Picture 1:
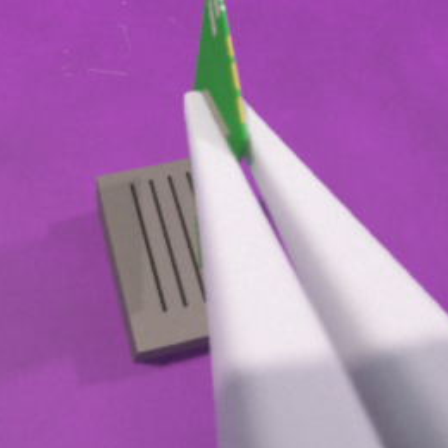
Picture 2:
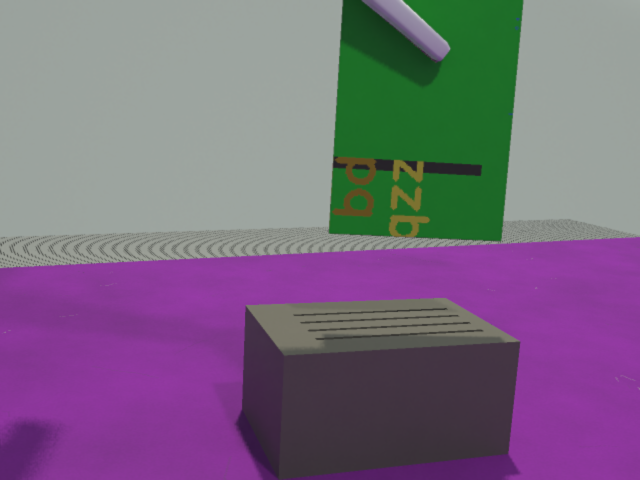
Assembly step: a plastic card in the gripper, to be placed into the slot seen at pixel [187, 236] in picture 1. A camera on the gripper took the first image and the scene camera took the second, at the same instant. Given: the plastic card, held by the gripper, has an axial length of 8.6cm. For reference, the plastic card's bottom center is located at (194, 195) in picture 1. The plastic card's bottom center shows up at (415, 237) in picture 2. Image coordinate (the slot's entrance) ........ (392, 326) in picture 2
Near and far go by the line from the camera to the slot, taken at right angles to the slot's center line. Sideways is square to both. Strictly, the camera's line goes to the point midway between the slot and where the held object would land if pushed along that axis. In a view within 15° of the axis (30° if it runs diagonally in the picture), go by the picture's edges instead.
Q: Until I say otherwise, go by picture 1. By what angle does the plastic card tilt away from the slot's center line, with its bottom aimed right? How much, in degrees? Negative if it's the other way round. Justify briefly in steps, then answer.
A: Bottom at (194, 195)
50 mm back along its center line: (210, 119)
If it were straight, that would be at (220, 121)
The difference has a component of 9.9 px left
At about 3.64 px/mm, that's 9.9 / 3.64 = 2.7 mm
Its upper end leans asin(2.7 / 50) = 3° that way, so its bottom points right
So: 3
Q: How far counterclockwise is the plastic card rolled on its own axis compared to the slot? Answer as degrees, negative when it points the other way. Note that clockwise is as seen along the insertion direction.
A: -12
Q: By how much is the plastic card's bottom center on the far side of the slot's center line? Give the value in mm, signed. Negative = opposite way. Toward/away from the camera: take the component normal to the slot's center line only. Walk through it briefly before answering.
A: Picture 1: bottom at (194, 195), slot at (187, 236)
Picture 2: bottom at (415, 237), slot at (392, 326)
Let g be the gap along the axis, d the offset away from picture 1's camera, and s the offset to the right in picture 1
s ≈ -3.1 mm
In picture 1 it looks 14.5 mm out along the axis: 0.36 g + 0.93 d + 0.02 s = 14.5
In picture 2 it looks 27.7 mm out along the axis: 0.96 g - 0.06 d - 0.29 s = 27.7
Solving: g = 28.2 mm, d = 4.7 mm
So: 4.7
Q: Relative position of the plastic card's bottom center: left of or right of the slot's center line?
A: left
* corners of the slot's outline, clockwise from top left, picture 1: (167, 177), (171, 176), (207, 299), (203, 300)
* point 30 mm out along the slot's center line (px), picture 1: (199, 207)
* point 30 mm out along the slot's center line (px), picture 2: (398, 232)
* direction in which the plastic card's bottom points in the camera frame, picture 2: [-0.06, 0.99, 0.14]
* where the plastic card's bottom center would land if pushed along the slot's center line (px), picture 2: (409, 326)
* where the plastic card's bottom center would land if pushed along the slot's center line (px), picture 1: (184, 223)
